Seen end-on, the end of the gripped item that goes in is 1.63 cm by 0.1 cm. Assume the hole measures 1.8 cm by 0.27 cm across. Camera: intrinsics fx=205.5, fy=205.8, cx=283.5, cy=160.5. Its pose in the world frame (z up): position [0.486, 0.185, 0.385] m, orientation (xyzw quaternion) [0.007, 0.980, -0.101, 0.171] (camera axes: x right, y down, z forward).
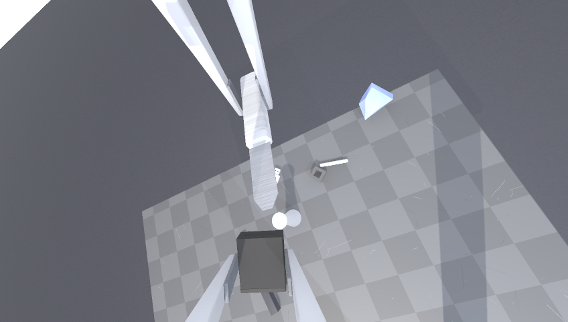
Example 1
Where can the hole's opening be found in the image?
(260,234)

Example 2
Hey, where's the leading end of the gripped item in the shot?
(267,209)

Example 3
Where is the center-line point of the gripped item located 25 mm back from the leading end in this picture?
(262,172)

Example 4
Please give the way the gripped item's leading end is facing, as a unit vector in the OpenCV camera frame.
[0.16, 0.86, -0.48]

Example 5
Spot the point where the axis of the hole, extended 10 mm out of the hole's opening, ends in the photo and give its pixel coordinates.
(259,217)

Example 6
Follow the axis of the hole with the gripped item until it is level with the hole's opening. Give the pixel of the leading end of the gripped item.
(269,230)

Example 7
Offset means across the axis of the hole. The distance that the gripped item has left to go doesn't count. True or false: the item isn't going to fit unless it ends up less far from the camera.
True

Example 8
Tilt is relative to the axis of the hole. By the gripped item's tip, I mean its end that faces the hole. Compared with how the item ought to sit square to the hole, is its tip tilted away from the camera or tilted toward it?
Toward it

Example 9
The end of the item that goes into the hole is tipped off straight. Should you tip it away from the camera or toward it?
away

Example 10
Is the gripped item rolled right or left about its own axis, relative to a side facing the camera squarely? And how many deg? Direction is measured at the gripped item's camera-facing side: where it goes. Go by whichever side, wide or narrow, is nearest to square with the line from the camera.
24° left

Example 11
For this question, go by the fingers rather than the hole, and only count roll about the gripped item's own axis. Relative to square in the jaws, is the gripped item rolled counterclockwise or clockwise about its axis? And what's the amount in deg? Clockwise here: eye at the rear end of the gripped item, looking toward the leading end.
9° clockwise

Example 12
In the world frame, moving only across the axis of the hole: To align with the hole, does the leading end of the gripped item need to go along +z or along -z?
+z

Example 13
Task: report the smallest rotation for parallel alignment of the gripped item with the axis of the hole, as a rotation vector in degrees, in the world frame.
[-28, -4, -16]

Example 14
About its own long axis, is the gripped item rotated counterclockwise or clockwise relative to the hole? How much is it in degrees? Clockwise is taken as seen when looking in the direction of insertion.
15° clockwise

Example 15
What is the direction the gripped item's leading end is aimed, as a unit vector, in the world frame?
[-0.27, 0.94, 0.22]

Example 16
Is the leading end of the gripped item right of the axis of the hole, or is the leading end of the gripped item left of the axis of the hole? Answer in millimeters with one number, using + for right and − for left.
5.1

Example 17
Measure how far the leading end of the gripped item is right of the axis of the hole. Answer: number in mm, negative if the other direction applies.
5.1

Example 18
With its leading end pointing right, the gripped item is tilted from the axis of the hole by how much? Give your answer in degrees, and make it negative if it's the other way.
2

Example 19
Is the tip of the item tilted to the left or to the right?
The tip is tilted to the right.
